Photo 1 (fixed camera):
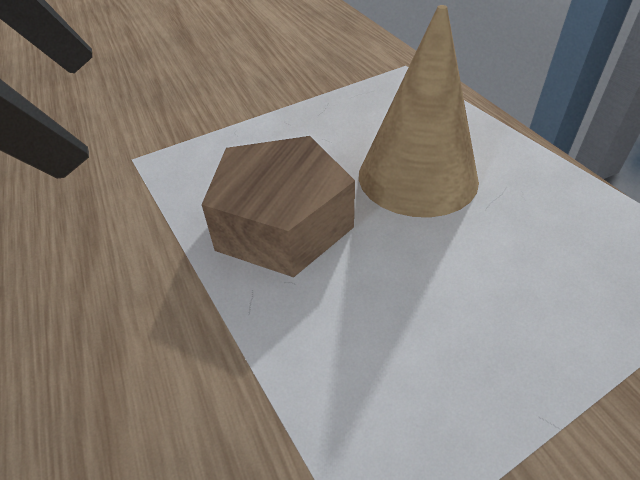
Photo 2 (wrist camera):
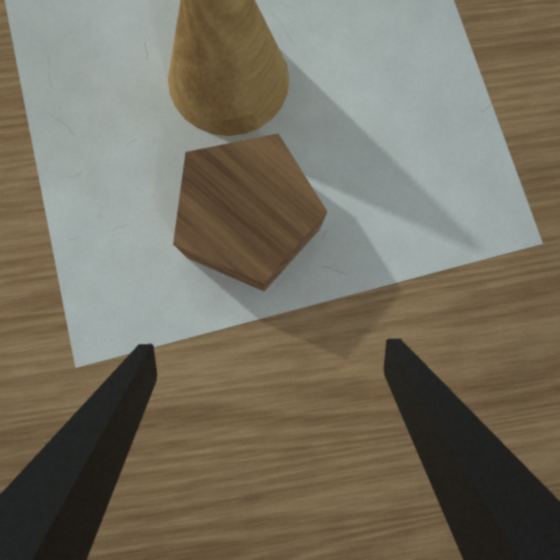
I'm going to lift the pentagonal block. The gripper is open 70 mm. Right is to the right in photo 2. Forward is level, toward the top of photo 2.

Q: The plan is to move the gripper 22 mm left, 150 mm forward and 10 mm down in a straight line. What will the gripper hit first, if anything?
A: Nothing
